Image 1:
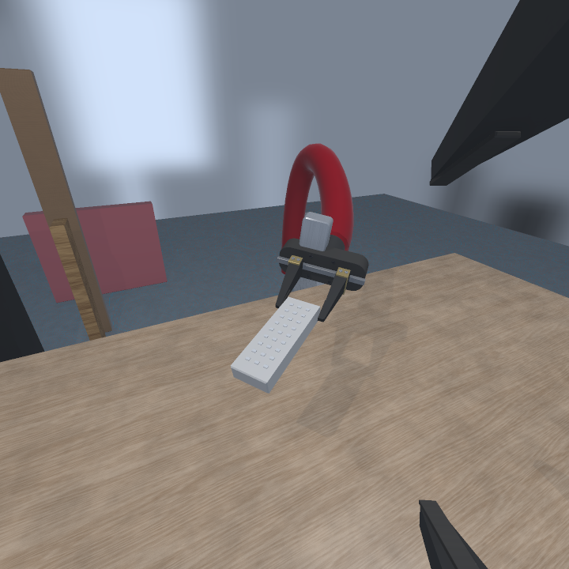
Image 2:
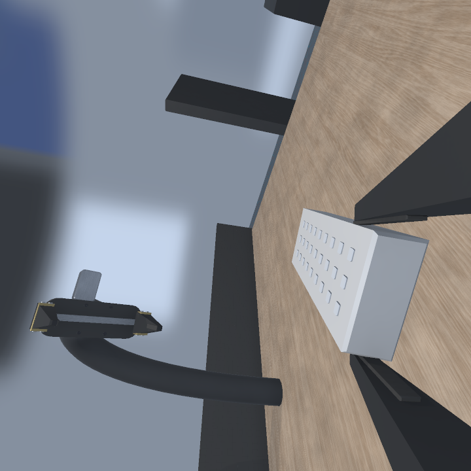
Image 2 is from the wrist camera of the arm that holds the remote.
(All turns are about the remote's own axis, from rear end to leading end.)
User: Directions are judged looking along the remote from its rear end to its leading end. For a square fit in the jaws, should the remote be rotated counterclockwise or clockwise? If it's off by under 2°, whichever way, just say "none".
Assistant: counterclockwise
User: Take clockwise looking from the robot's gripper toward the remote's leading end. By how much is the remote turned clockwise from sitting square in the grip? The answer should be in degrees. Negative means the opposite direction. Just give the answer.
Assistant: 9
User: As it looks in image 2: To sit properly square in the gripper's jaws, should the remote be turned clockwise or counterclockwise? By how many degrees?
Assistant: 9° counterclockwise
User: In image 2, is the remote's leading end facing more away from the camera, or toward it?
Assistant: away
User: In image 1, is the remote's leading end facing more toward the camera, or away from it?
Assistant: toward
